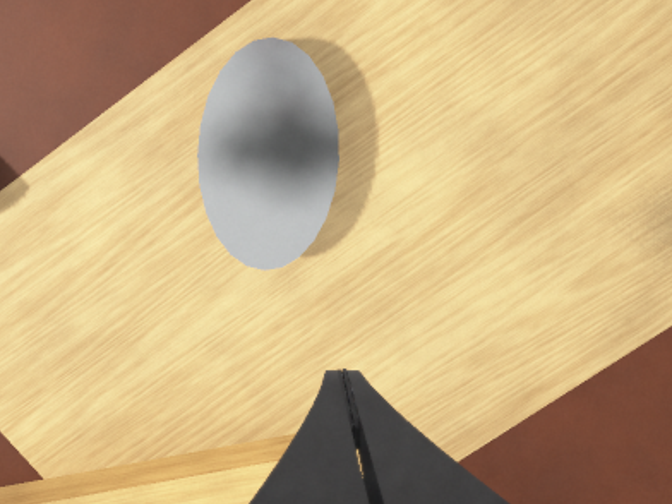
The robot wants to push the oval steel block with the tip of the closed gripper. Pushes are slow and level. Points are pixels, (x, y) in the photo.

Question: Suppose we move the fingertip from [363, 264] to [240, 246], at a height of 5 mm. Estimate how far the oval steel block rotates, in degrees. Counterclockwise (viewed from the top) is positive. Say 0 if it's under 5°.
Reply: -22

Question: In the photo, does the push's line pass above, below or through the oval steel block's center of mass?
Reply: Below it

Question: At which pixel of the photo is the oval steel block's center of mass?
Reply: [268, 154]

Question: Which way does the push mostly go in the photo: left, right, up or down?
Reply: left
